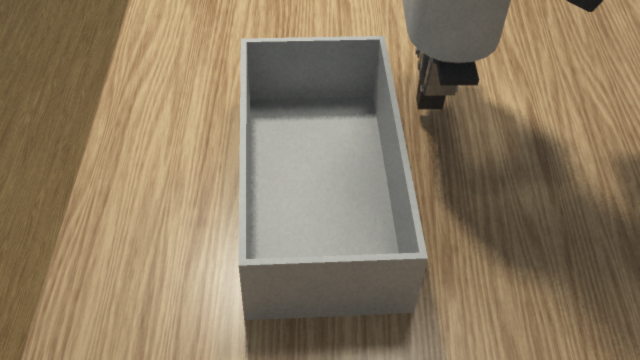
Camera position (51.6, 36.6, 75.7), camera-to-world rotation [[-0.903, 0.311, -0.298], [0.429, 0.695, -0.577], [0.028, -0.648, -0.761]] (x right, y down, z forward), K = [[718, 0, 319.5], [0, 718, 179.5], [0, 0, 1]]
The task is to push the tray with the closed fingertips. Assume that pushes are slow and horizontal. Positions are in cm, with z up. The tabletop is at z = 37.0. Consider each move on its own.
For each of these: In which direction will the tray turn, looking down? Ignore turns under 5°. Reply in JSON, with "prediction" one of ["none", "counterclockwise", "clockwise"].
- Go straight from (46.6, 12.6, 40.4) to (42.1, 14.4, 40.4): {"prediction": "counterclockwise"}
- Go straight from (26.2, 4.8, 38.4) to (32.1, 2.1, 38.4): {"prediction": "counterclockwise"}
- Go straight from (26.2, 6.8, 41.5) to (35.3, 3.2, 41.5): {"prediction": "counterclockwise"}
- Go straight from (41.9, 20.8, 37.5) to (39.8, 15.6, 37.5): {"prediction": "none"}
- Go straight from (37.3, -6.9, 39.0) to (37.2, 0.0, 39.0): {"prediction": "none"}
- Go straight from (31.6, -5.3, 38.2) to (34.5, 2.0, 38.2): {"prediction": "none"}
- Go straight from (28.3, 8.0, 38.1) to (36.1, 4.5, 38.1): {"prediction": "counterclockwise"}
